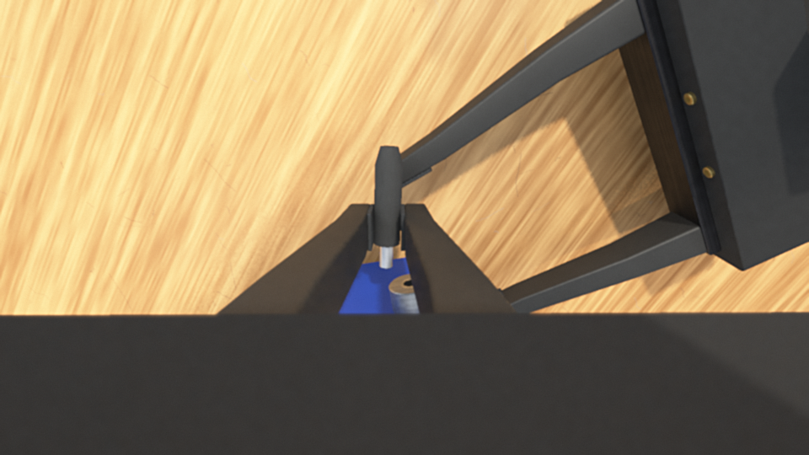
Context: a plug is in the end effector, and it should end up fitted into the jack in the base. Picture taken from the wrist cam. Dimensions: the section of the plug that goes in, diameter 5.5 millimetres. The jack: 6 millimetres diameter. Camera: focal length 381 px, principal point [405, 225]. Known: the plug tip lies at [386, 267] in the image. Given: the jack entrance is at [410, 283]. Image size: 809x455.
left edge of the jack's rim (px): [403, 284]
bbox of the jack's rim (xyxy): [403, 279, 417, 286]
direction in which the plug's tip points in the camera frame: [-0.04, 0.95, 0.30]
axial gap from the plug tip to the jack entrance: 7.3 mm
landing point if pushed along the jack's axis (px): [388, 282]

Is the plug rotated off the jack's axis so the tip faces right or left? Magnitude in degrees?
left, 11 degrees

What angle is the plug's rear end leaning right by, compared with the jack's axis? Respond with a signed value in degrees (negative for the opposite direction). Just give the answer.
11

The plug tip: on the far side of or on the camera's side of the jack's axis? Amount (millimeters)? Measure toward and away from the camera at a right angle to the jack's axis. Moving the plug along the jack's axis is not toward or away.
far side, 3.8 mm

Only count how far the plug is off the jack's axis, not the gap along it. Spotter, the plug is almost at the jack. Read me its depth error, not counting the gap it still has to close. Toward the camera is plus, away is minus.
-3.8 mm

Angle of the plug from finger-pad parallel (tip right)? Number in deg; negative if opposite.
-2

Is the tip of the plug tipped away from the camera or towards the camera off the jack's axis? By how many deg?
0 degrees
